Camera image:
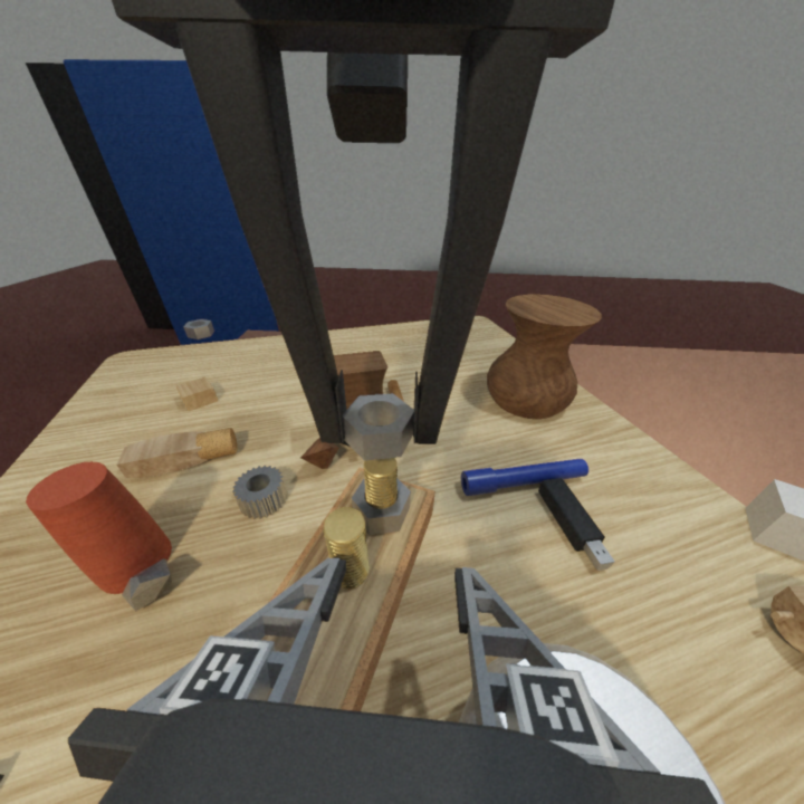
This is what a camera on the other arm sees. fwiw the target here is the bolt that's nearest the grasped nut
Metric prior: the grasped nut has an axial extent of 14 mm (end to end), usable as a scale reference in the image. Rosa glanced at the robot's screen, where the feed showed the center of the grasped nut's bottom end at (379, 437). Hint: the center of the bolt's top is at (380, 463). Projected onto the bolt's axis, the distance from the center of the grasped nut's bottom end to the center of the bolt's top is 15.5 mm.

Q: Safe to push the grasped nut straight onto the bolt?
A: Yes. It's lined up and straight, so guide it straight on.

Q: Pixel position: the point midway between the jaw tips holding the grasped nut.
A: (379, 433)

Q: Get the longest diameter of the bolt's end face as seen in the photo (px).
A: 32 px

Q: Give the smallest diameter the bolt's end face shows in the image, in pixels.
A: 23 px

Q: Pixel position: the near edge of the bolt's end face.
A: (380, 475)

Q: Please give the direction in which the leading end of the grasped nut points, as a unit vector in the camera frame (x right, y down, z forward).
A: [-0.02, 0.81, 0.58]

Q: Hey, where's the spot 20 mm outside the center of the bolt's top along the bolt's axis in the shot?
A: (379, 429)

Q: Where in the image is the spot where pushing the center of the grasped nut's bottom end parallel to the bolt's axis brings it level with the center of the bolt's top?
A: (380, 463)

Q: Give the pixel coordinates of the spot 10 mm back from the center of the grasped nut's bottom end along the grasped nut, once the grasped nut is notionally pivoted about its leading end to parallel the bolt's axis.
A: (379, 419)
